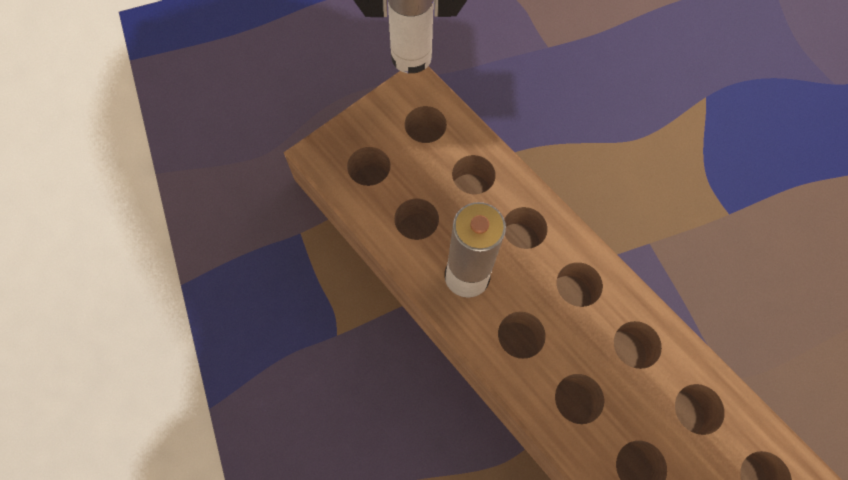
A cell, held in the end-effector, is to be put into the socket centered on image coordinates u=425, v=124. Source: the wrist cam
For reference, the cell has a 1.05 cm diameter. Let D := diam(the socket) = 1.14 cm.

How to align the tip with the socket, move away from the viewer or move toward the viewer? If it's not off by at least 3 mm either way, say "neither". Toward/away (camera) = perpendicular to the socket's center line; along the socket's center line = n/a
Toward
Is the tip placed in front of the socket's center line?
No
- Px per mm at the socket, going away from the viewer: 3.3
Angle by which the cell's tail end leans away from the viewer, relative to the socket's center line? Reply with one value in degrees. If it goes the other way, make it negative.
0
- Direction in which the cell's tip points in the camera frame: [-0.01, 0.36, 0.93]
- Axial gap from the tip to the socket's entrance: 10.2 mm
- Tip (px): (411, 57)
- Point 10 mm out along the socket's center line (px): (426, 104)
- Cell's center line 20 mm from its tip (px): (410, 4)
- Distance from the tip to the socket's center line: 14.3 mm
